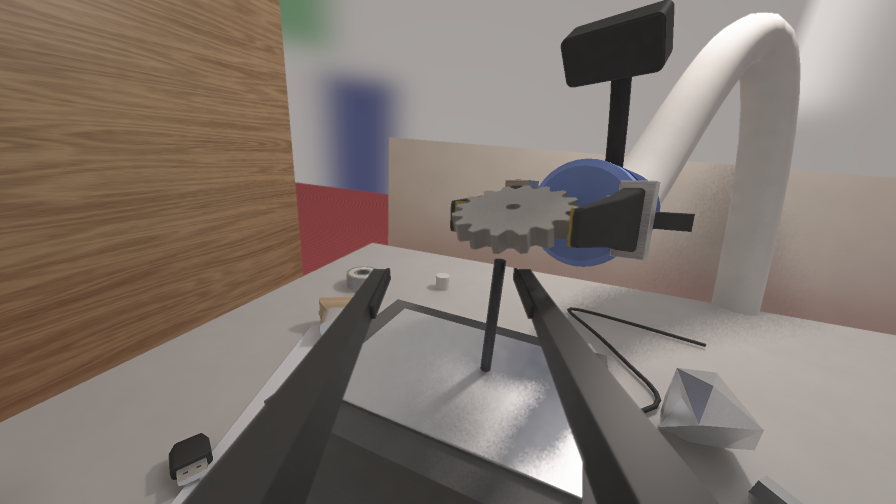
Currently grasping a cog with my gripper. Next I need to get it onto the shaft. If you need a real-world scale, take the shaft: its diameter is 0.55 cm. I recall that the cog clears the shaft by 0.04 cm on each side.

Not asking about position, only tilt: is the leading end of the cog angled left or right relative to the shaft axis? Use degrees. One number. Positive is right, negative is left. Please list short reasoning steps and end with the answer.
Leading end at (514, 223)
10 mm back along its center line: (512, 202)
If it were straight, that would be at (517, 200)
The difference has a component of 4.3 px left
At about 2.37 px/mm, that's 4.3 / 2.37 = 1.8 mm
Its back end leans asin(1.8 / 10) = 10° that way, so its leading end points right
=> 10

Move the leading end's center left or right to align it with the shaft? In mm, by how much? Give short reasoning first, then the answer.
Leading end at (514, 223), shaft at (500, 260)
Gap along the axis ≈ 17.2 mm
Pushed straight on, it lands at (508, 259)
Its miss has a component of 8.2 px right
Scale that way ≈ 2.22 px/mm
Offset = 8.2 / 2.22 = 3.7 mm
=> left, 3.7 mm

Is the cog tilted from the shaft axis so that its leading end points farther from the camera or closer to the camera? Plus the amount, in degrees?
farther, 14°

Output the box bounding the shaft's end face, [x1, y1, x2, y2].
[494, 258, 506, 262]

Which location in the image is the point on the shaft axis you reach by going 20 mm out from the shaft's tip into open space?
(506, 217)

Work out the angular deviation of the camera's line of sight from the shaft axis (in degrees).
71°

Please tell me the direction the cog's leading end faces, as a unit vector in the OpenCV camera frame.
[0.15, 0.85, 0.50]

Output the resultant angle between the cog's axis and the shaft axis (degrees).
17°
